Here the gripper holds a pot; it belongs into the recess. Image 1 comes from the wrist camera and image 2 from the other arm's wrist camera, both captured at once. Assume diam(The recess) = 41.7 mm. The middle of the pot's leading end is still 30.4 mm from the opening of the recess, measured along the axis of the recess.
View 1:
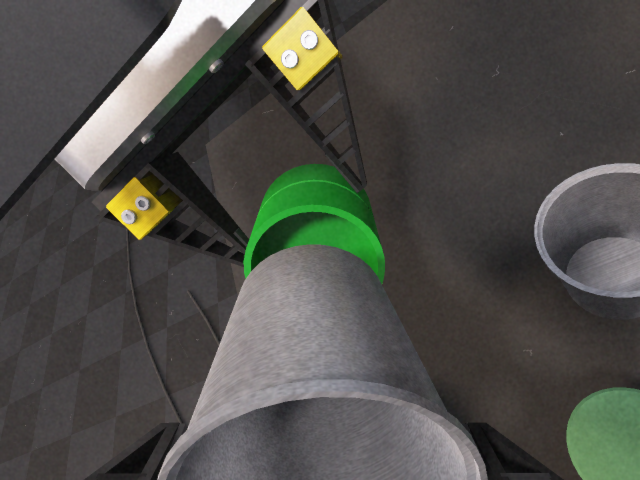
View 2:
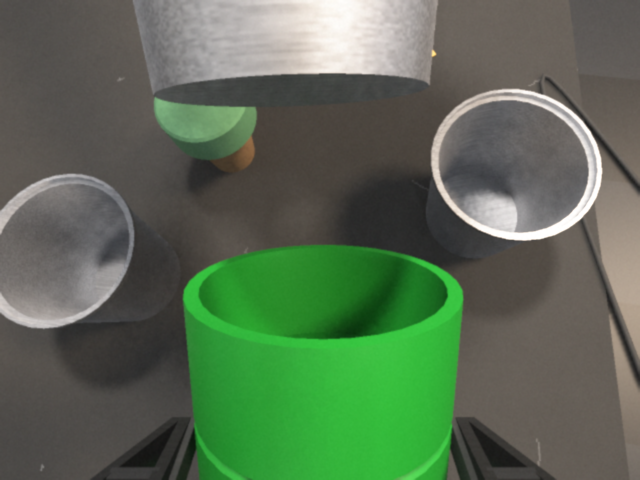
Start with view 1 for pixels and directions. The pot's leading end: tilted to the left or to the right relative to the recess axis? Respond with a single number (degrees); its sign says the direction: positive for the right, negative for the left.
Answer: -3

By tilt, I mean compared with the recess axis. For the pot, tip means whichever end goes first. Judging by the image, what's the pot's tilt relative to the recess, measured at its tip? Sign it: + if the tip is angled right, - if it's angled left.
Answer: -3°

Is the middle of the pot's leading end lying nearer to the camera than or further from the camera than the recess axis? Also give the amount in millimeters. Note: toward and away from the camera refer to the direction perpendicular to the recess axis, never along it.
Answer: 6.4 mm nearer

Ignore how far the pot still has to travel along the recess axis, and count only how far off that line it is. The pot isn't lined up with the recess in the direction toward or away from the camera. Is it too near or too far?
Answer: Too near

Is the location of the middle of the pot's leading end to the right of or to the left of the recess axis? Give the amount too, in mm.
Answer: 0.2 mm left
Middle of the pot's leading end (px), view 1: [312, 309]
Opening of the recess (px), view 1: [314, 270]
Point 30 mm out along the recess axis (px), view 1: [312, 328]
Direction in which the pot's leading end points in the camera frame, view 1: [-0.06, -0.45, 0.89]
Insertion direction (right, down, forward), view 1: [0.00, -0.45, 0.89]
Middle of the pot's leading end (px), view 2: [293, 94]
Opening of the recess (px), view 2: [323, 281]
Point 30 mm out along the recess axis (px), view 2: [323, 99]
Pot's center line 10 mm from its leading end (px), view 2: [289, 19]
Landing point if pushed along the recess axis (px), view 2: [297, 291]
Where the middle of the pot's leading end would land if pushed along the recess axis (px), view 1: [314, 253]

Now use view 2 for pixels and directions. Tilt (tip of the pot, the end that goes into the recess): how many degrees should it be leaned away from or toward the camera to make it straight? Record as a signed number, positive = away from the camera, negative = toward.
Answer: 2°

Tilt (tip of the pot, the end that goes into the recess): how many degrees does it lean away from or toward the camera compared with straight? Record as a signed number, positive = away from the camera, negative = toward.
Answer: -2°

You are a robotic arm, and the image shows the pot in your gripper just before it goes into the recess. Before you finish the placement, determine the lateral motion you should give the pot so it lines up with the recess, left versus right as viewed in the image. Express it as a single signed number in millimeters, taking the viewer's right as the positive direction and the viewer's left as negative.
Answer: +4.4 mm

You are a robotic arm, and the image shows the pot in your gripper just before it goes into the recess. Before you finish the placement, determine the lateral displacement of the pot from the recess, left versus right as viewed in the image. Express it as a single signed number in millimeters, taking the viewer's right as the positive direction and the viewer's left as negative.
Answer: -4.4 mm
